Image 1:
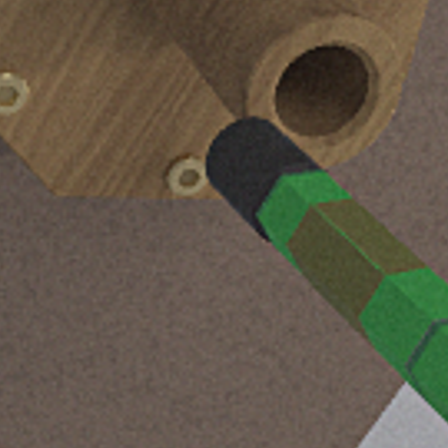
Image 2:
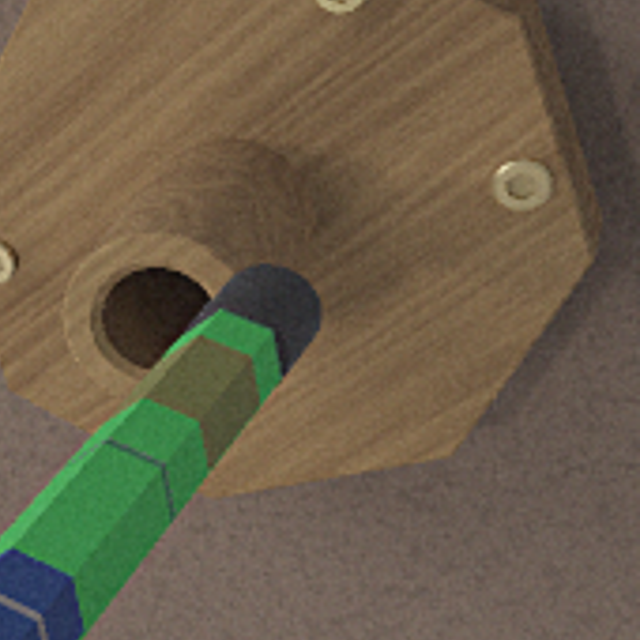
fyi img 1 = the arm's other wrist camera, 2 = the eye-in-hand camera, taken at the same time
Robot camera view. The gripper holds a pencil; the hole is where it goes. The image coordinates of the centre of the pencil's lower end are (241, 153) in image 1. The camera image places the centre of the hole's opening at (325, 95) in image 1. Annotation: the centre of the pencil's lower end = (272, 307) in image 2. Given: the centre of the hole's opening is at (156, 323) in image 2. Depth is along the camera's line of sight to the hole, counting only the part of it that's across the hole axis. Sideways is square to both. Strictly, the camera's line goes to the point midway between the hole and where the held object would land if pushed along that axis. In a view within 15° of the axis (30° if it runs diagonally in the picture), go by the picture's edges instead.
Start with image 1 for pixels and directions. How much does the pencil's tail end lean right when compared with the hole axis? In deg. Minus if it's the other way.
6
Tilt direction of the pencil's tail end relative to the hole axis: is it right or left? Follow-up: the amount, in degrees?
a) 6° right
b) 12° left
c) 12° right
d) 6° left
a
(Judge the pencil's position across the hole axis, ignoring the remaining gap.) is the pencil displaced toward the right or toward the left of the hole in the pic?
toward the left
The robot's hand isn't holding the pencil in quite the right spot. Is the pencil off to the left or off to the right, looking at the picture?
It's off to the left.
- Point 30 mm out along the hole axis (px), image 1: (431, 218)
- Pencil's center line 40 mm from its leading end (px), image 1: (408, 315)
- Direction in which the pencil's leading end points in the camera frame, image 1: [-0.53, -0.50, 0.68]
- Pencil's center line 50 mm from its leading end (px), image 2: (113, 498)
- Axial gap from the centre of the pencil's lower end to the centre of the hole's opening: 0.6 mm
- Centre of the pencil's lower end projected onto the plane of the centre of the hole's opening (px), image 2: (273, 305)
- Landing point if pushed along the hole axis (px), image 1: (239, 151)
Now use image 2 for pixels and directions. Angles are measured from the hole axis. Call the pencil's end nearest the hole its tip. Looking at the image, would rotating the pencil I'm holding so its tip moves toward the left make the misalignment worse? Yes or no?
No
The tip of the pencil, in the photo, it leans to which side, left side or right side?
right
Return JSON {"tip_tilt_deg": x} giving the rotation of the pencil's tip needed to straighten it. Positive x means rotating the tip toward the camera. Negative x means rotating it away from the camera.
{"tip_tilt_deg": -3}
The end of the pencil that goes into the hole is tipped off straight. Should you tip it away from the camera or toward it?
away
